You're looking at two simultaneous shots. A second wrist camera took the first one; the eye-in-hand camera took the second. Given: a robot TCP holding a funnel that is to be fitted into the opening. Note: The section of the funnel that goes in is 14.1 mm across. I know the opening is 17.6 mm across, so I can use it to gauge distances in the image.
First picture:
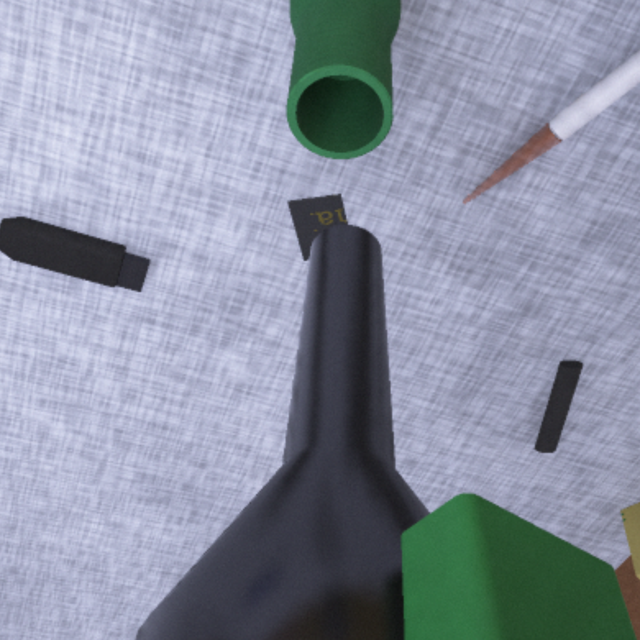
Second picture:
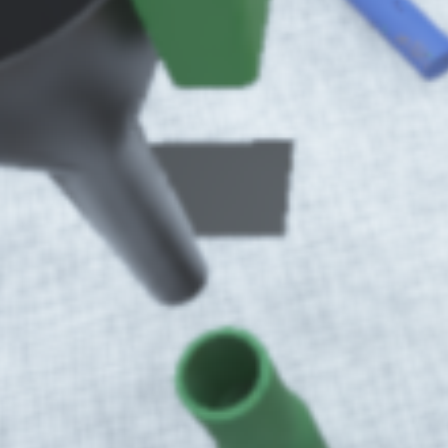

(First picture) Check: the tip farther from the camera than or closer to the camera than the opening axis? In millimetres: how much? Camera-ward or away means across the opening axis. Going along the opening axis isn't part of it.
closer, 3.1 mm
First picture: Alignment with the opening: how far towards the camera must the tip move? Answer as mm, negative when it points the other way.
-3.1
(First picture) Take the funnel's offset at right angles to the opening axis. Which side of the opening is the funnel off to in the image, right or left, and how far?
Right, 2.2 mm
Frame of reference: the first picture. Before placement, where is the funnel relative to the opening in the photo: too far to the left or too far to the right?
It's too far to the right.
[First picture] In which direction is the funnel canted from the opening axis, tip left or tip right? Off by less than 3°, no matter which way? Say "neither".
neither
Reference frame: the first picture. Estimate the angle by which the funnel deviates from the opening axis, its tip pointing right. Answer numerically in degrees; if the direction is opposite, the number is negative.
0
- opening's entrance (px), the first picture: [339, 115]
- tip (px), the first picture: [346, 253]
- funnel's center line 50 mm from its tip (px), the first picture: [337, 520]
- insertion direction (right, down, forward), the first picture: [0.00, -0.66, 0.75]
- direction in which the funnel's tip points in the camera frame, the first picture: [0.00, -0.66, 0.75]
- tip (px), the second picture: [177, 276]
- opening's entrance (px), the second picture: [221, 371]
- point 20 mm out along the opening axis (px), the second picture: [197, 337]
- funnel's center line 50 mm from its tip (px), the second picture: [64, 102]
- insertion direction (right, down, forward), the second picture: [0.08, 0.53, 0.84]
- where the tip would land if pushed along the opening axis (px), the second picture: [238, 371]
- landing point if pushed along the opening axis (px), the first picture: [351, 101]
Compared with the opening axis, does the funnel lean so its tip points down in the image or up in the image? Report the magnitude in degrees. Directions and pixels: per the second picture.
0°
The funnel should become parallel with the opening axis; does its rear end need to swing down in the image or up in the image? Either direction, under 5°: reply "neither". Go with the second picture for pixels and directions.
neither
